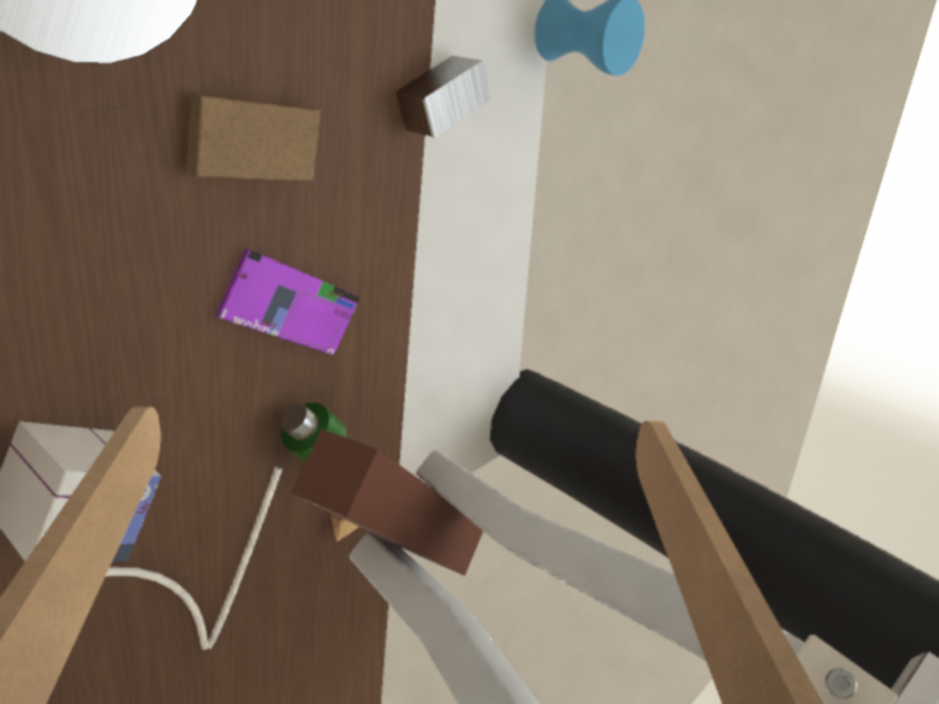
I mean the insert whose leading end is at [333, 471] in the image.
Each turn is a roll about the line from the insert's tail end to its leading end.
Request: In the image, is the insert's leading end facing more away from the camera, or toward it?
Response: toward
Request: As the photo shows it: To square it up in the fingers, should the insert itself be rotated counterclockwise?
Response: no
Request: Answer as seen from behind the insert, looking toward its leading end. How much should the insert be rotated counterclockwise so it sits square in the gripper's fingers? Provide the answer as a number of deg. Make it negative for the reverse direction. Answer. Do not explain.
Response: 17
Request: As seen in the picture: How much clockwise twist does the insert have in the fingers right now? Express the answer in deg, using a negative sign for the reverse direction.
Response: -17
